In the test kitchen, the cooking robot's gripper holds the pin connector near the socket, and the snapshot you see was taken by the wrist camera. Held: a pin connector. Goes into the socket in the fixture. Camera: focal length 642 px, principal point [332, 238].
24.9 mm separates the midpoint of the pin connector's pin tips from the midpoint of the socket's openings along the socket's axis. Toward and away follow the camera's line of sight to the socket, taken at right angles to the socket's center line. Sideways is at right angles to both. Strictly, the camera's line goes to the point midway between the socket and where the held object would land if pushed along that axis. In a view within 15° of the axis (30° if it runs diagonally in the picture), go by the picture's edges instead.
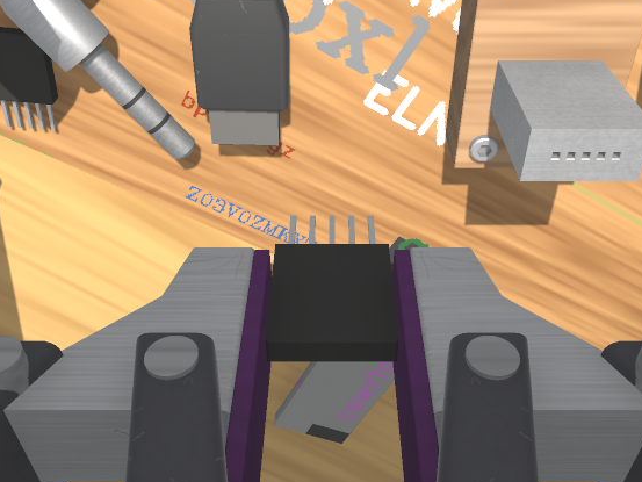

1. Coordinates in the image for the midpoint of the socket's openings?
[586, 155]
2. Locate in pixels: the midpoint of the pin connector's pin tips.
[332, 217]
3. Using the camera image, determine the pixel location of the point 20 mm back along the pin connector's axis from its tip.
[332, 329]
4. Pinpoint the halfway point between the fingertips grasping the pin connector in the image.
[332, 284]
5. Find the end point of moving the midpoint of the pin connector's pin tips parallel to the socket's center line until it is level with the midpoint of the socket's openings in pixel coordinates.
[332, 125]
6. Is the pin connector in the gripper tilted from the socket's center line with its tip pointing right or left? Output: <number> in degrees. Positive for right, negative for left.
0
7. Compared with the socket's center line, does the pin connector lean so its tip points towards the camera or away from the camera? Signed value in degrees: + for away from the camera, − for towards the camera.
0
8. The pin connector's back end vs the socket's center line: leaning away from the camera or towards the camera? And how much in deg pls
0 deg
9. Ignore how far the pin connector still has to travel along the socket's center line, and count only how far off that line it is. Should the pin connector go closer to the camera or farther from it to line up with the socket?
Farther
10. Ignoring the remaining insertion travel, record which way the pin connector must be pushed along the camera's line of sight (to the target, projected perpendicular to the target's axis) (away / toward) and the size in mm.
Away, 21.1 mm
